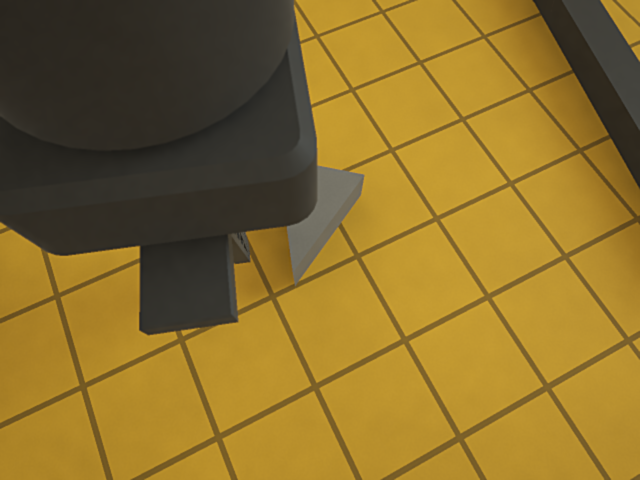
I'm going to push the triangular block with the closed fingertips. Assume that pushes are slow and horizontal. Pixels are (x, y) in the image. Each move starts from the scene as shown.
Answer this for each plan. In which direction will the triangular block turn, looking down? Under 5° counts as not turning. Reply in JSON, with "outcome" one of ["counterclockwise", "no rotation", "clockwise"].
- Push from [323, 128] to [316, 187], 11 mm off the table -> {"outcome": "no rotation"}
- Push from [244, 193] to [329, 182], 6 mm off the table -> {"outcome": "clockwise"}
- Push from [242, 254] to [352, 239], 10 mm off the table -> {"outcome": "counterclockwise"}
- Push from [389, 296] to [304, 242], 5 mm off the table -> {"outcome": "clockwise"}
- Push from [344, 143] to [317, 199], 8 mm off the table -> {"outcome": "no rotation"}
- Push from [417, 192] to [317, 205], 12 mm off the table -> {"outcome": "counterclockwise"}
